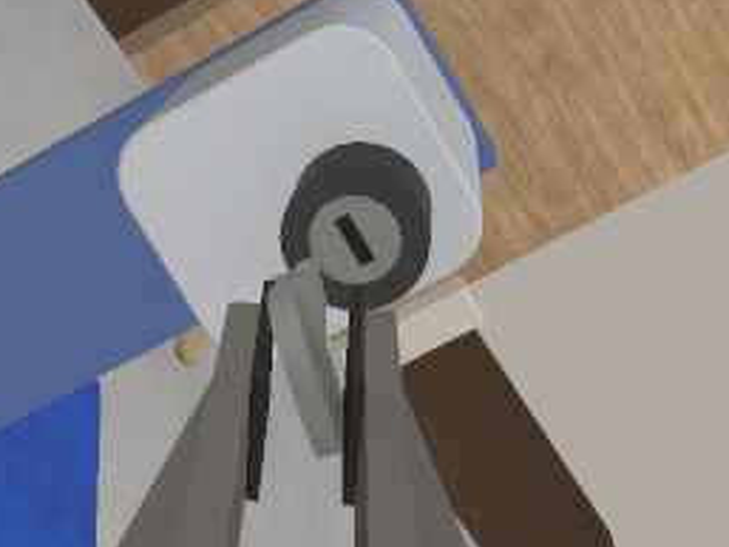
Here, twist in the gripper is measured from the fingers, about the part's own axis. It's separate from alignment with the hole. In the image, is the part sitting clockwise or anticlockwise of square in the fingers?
anticlockwise
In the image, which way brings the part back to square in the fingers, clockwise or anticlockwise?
clockwise
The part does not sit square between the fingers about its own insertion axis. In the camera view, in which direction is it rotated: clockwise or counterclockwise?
Counterclockwise
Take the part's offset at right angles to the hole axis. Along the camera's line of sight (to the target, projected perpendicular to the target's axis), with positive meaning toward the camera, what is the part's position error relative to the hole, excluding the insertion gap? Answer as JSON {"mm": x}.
{"mm": -2.5}
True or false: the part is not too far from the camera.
False
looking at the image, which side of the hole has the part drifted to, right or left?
left
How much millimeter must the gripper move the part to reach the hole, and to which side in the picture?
5.1 mm to the right
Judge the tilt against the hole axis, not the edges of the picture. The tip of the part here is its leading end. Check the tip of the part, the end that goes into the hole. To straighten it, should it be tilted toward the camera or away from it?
Toward the camera
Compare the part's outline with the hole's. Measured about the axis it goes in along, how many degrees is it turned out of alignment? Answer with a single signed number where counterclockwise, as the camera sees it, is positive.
-12 degrees
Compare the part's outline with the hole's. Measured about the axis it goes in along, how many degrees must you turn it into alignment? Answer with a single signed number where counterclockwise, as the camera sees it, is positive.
+12 degrees
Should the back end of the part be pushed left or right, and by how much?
Left, 5°
